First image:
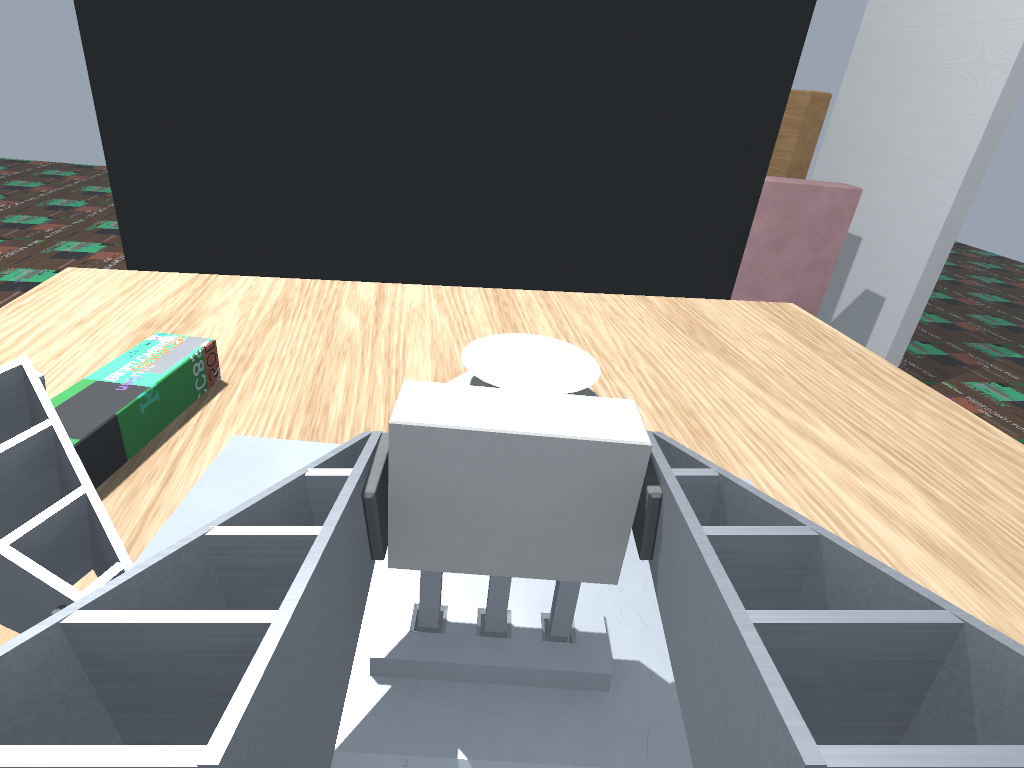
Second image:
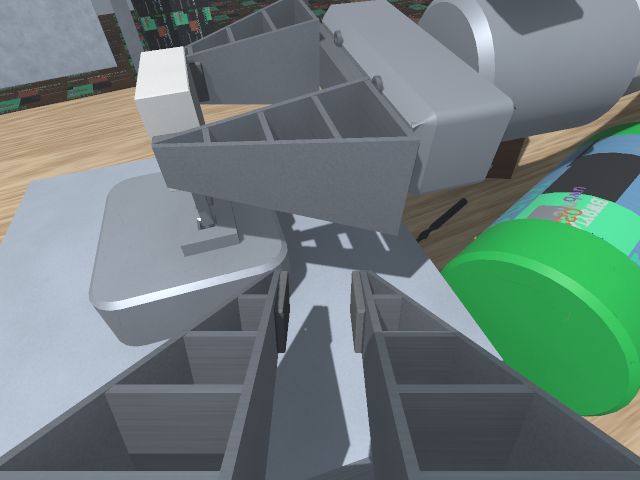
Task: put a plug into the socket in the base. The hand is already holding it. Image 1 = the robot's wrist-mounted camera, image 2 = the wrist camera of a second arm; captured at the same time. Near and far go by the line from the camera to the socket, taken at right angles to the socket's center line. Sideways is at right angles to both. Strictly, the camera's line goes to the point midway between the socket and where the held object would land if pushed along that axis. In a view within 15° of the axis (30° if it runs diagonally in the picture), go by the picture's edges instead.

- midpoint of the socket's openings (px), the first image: (494, 622)
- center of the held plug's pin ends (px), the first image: (494, 623)
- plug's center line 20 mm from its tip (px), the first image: (504, 541)
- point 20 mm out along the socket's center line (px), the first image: (504, 540)
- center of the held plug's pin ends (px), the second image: (205, 200)
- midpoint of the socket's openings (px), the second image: (204, 201)
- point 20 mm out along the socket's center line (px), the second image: (188, 152)
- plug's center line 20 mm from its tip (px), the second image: (189, 151)
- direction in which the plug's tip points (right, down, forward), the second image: [0.05, 0.72, 0.69]
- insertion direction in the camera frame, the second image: [0.05, 0.73, 0.68]
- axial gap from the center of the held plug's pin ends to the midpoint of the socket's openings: 0.2 mm
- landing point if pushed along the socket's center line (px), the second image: (205, 201)
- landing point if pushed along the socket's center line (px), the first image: (494, 624)
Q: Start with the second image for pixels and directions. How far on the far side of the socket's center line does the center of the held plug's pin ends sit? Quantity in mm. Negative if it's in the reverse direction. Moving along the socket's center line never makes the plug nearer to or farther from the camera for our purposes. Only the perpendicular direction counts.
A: 0.0
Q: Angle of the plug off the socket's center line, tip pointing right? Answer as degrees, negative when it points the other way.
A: 0
